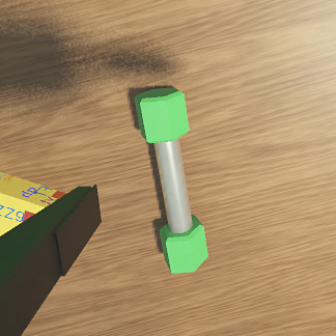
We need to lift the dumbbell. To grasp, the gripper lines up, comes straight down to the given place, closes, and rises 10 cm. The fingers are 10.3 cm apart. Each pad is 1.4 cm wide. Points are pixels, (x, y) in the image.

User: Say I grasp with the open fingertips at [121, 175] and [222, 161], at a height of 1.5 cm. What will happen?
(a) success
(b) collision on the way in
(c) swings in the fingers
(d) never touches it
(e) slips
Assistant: a
